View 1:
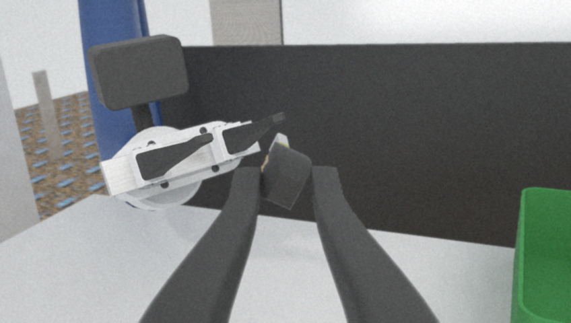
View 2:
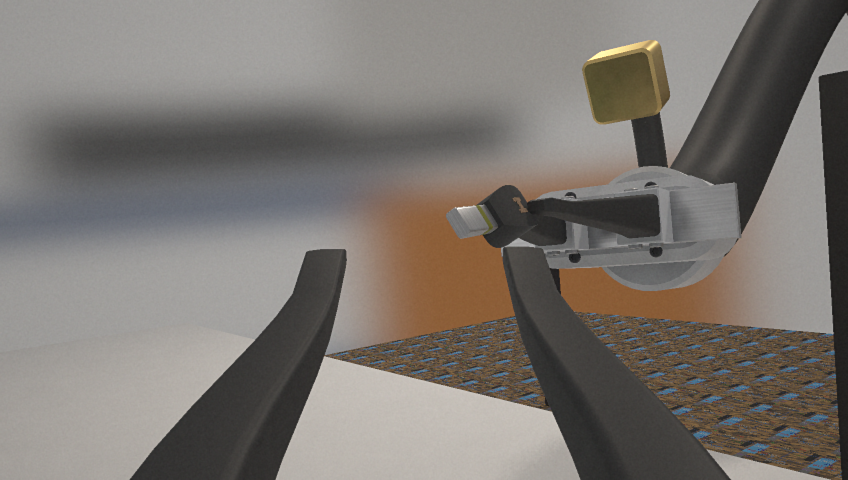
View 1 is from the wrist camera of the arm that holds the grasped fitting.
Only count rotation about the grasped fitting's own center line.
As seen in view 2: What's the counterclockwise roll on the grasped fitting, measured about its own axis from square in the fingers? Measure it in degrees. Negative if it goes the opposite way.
27

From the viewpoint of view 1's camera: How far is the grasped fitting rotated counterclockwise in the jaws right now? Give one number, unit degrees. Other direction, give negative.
-27

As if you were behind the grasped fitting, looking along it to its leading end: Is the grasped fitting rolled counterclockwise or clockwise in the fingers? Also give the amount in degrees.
clockwise, 27°
